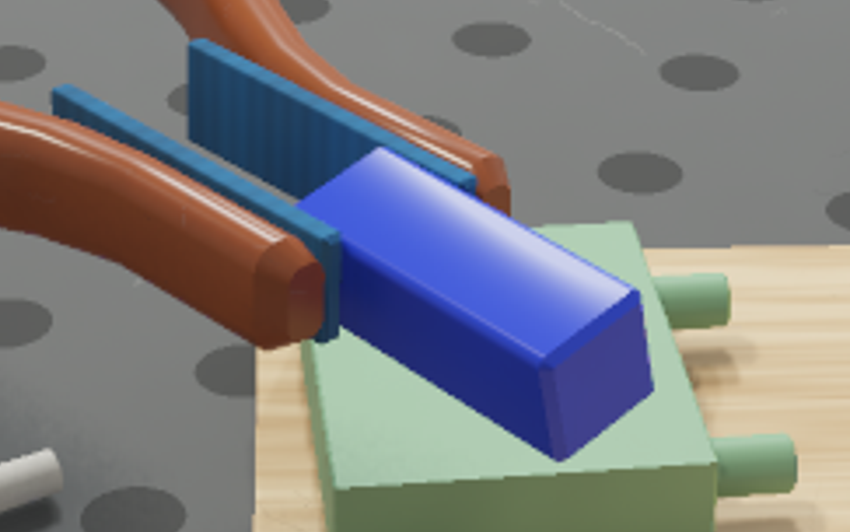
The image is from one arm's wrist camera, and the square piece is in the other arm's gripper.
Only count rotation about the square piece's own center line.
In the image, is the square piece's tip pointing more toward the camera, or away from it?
Toward
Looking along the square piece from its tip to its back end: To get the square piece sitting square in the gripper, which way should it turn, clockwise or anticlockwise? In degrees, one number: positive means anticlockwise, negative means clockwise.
-15
